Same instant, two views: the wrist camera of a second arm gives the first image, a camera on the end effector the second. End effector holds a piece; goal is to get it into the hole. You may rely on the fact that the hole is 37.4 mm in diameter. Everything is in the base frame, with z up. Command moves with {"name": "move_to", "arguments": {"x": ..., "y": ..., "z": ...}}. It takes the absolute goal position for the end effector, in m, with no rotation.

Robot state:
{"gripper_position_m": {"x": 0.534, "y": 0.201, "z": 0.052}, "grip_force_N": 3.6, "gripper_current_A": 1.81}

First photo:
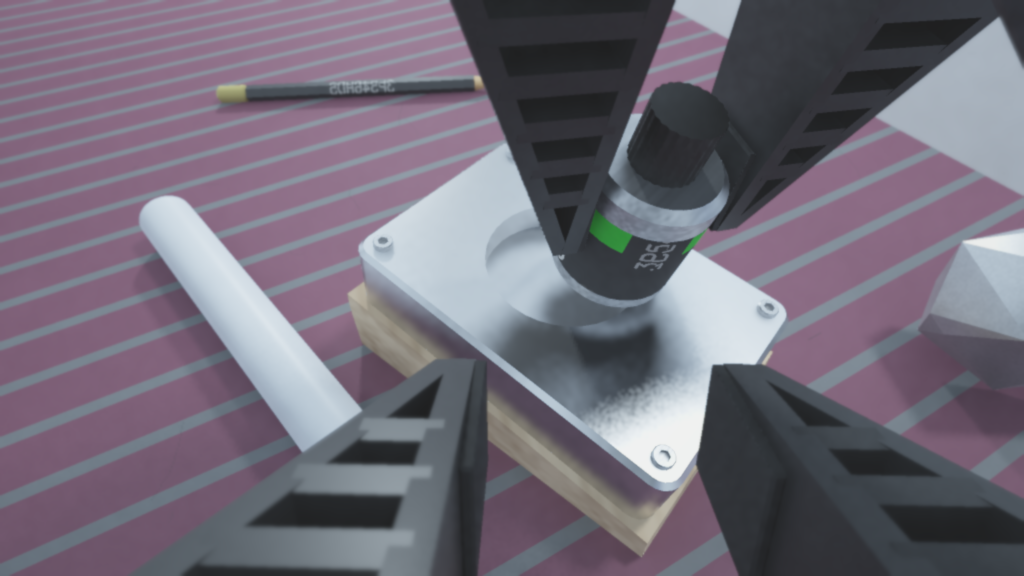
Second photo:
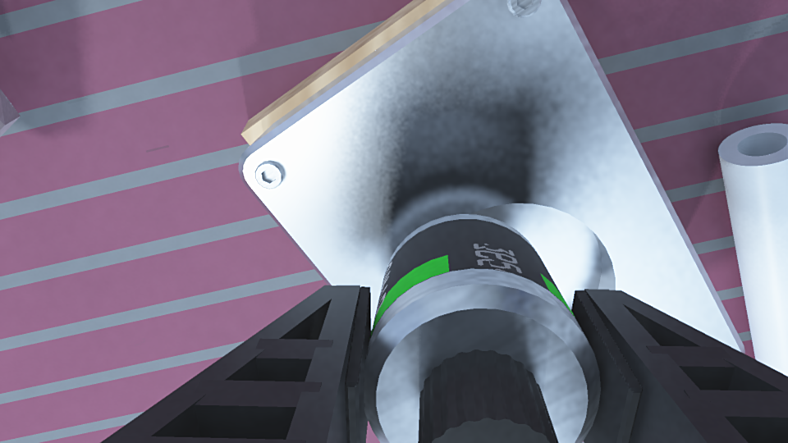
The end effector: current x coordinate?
0.534 m
